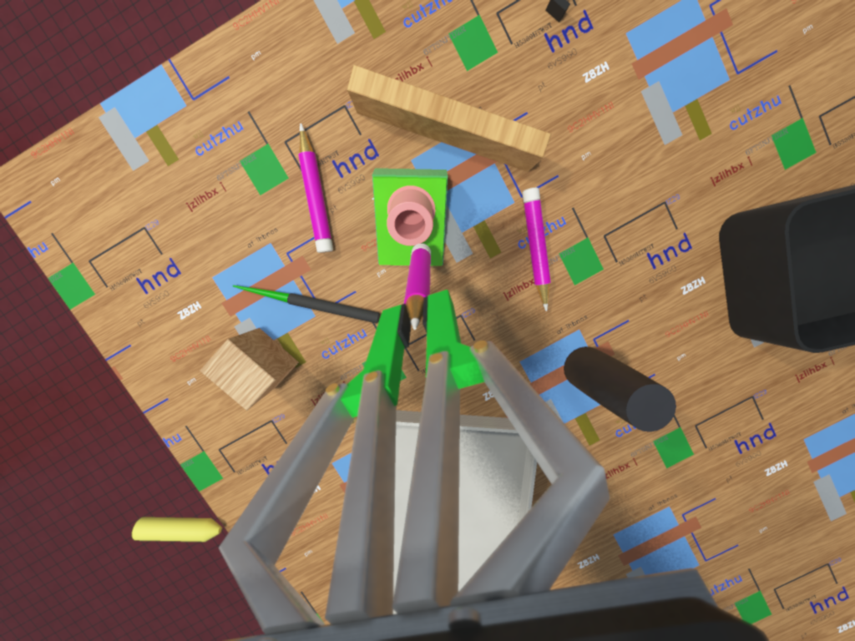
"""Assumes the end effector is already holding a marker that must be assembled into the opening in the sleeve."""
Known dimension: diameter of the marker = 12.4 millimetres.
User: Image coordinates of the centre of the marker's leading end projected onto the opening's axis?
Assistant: (409, 233)

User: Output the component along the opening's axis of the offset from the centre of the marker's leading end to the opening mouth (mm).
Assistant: 13.8

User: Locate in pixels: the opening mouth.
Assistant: (409, 224)

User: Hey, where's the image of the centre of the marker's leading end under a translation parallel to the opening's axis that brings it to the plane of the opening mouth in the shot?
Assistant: (421, 243)

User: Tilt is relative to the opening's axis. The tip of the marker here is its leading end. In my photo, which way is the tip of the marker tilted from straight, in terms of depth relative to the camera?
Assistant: Away from the camera

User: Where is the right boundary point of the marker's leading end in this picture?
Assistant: (429, 252)

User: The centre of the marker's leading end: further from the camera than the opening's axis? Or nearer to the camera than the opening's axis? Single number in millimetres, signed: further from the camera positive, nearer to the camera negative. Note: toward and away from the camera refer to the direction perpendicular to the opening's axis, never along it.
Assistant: 12.2

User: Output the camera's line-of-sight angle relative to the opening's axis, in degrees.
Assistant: 22.6

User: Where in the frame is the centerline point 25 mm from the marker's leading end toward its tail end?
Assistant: (420, 266)

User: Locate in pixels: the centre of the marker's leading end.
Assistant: (421, 252)

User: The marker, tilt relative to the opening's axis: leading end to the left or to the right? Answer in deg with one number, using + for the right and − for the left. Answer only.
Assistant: 1.4

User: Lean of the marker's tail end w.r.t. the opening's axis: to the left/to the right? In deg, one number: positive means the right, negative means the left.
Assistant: -1.4
